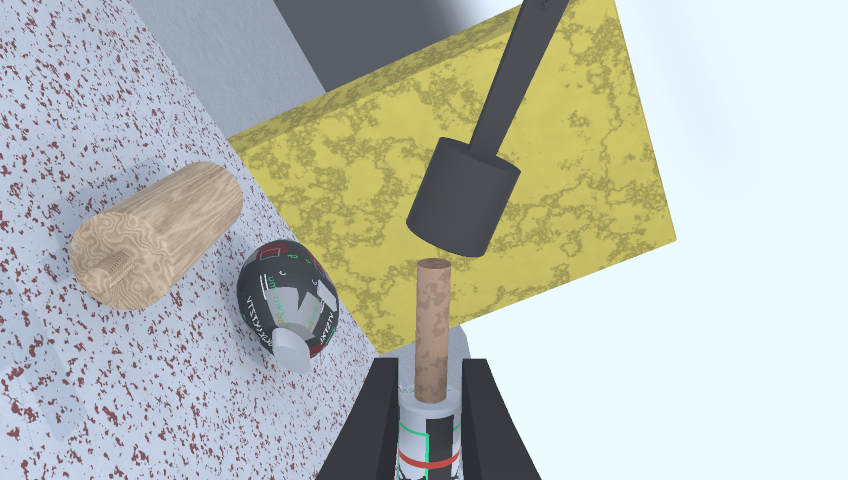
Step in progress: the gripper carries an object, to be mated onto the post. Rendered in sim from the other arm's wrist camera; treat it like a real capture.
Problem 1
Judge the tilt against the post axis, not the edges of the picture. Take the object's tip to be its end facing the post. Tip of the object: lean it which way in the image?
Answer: Right
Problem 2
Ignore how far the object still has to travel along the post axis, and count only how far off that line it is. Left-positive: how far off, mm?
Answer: -2 mm
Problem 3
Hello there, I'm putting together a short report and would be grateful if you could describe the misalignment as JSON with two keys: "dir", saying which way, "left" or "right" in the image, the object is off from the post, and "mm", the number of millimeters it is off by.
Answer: {"dir": "right", "mm": 2}
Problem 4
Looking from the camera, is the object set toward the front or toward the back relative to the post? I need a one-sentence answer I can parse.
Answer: It is set toward the front.
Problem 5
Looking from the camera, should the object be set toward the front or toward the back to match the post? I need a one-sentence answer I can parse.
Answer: It should be set toward the back.
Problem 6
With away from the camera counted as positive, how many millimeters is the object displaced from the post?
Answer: -2 mm
